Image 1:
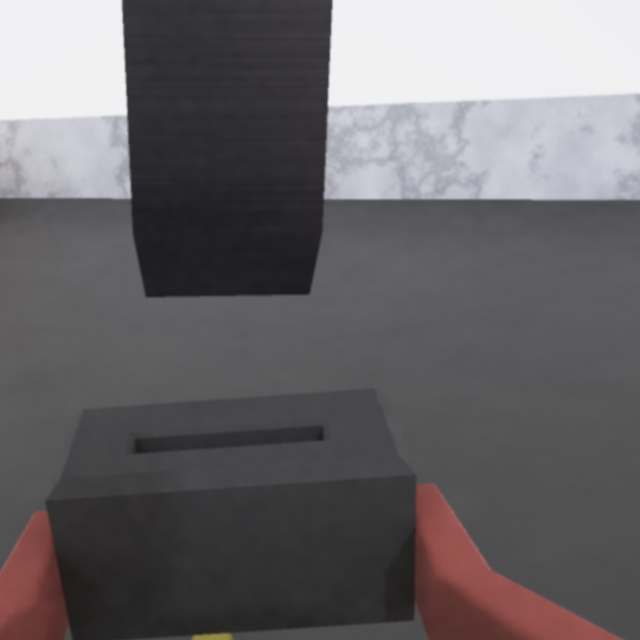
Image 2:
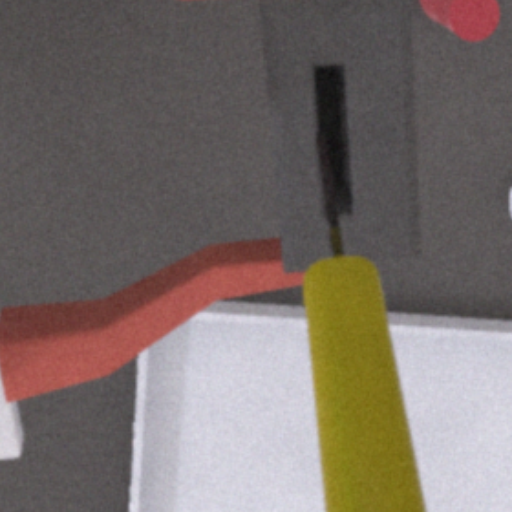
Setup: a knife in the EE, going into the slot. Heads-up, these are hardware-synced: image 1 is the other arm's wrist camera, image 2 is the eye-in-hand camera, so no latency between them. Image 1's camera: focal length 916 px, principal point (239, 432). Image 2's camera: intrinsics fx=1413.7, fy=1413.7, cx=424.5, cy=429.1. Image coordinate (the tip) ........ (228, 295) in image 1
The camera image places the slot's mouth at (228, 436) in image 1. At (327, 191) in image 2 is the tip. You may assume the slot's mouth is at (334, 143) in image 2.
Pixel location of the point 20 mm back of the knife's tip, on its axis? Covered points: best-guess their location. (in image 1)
(227, 127)
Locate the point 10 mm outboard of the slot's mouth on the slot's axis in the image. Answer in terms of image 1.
(222, 369)
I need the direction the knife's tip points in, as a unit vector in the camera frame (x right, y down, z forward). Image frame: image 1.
[0.00, 0.89, 0.45]
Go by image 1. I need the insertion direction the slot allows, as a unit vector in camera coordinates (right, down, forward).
[0.07, 0.89, 0.45]
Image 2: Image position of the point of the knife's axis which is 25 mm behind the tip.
(336, 257)
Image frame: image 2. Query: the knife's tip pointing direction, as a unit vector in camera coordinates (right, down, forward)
[-0.12, -0.53, 0.84]
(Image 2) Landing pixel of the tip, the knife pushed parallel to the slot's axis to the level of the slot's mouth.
(319, 153)
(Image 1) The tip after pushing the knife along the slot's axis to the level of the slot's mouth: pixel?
(240, 444)
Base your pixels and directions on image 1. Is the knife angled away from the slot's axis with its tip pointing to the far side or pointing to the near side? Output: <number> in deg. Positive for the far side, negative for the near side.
0.6
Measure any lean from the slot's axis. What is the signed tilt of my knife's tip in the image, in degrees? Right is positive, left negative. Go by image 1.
-4.4°
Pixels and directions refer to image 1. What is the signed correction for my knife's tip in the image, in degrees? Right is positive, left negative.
4.4°
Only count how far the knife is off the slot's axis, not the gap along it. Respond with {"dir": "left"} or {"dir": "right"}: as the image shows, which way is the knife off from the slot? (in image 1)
{"dir": "right"}
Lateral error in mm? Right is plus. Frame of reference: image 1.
1.5 mm
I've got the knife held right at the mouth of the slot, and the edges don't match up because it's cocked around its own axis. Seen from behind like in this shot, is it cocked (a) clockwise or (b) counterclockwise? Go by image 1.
b
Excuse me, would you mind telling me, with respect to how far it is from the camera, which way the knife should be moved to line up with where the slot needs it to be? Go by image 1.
Farther from the camera
